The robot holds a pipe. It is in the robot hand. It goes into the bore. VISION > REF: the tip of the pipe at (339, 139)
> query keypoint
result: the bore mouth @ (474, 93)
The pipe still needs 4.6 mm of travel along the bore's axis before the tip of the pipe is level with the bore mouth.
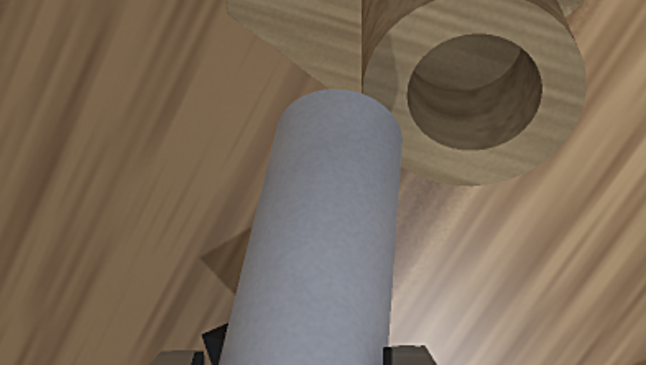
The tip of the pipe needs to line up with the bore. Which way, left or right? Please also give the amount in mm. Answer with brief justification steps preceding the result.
Tip at (339, 139), bore at (474, 93)
Gap along the axis ≈ 4.6 mm
Pushed straight in, it lands at (339, 121)
Its miss has a component of 136.7 px left
Scale that way ≈ 6.81 px/mm
Offset = 136.7 / 6.81 = 20.1 mm
Final answer: Right, 20.1 mm
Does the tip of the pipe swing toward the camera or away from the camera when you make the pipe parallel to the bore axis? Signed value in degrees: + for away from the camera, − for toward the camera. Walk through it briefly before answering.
Tip at (339, 139)
30 mm back along its center line: (312, 311)
If it were straight, that would be at (333, 290)
The difference has a component of 21.4 px away from the camera
At about 6.76 px/mm, that's 21.4 / 6.76 = 3.2 mm
Its rear end leans asin(3.2 / 30) = 6° that way, so its tip points toward the camera
Final answer: 6
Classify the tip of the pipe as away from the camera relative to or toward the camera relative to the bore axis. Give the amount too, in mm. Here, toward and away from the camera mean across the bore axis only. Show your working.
Tip at (339, 139), bore at (474, 93)
Gap along the axis ≈ 4.6 mm
Pushed straight in, it lands at (339, 121)
Its miss has a component of 16.1 px away from the camera
Scale that way ≈ 5.81 px/mm
Offset = 16.1 / 5.81 = 2.8 mm
Final answer: Away, 2.8 mm
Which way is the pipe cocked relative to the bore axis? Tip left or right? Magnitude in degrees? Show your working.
Tip at (339, 139)
30 mm back along its center line: (312, 311)
If it were straight, that would be at (333, 290)
The difference has a component of 24.7 px left
At about 8.75 px/mm, that's 24.7 / 8.75 = 2.8 mm
Its rear end leans asin(2.8 / 30) = 5° that way, so its tip points right
Final answer: Right, 5°
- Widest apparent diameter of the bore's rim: 135 px
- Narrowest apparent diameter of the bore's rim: 115 px
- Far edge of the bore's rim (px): (477, 150)
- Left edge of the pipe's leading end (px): (276, 141)
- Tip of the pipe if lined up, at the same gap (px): (478, 110)
